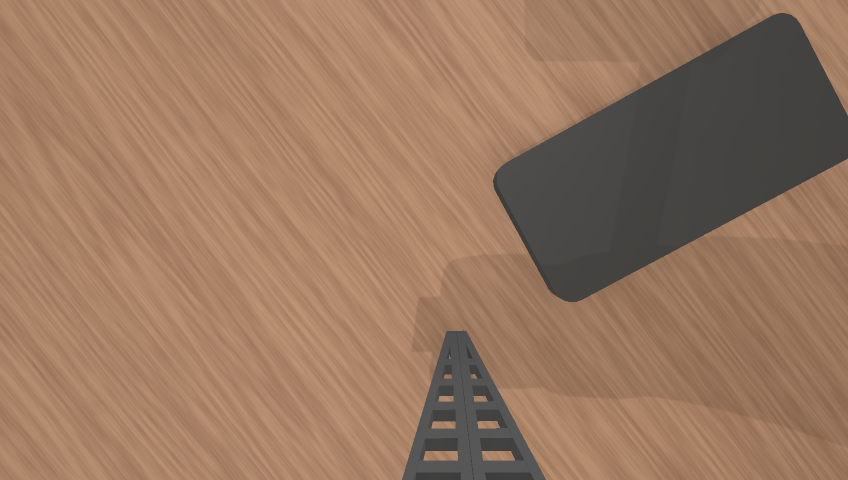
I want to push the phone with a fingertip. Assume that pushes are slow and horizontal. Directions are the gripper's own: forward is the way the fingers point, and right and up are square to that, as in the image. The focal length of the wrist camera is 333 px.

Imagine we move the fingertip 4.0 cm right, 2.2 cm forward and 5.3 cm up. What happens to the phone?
It slides, and turns clockwise by about 5° (seen from above).

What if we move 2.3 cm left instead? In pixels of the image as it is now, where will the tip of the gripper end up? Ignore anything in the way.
(402, 335)
